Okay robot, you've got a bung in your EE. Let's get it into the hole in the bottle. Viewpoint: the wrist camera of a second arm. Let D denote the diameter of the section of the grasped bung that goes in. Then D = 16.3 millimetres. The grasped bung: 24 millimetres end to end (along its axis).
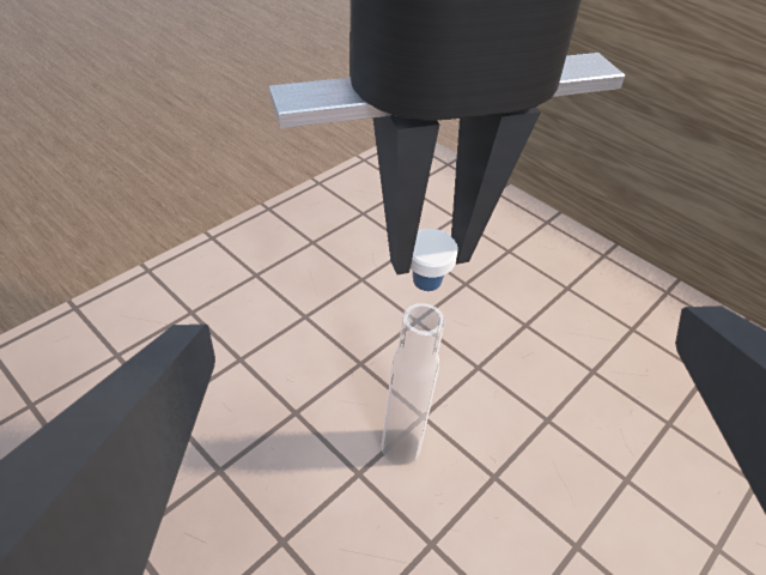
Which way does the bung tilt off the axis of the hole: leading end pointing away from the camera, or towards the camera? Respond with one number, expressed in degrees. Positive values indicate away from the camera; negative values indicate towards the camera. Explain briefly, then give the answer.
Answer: If it were straight, the bung would be seen about 46° from end-on
It's seen about 40° from end-on
Its top leans 46 - 40 = 6° towards the camera, so its leading end points away from the camera
So: 6

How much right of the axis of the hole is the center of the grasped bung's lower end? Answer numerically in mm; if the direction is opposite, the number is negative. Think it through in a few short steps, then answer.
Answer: Leading end at (427, 279), hole at (423, 318)
Gap along the axis ≈ 23.5 mm
Pushed straight in, it lands at (421, 313)
Its miss has a component of 3.2 px left
Scale that way ≈ 2.02 px/mm
Offset = 3.2 / 2.02 = 1.6 mm
So: -1.6

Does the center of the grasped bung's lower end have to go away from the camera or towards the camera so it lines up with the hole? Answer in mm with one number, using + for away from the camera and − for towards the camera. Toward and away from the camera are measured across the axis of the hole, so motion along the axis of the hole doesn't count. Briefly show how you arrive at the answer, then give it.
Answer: Leading end at (427, 279), hole at (423, 318)
Gap along the axis ≈ 23.5 mm
Pushed straight in, it lands at (421, 313)
Its miss has a component of 4.6 px away from the camera
Scale that way ≈ 1.49 px/mm
Offset = 4.6 / 1.49 = 3.1 mm
So: -3.1

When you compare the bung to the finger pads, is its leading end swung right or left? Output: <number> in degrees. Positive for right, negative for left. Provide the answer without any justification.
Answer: 2
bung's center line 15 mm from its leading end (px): (430, 258)
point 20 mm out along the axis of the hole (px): (428, 290)
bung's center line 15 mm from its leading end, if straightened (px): (431, 256)
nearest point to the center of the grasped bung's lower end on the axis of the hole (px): (429, 285)
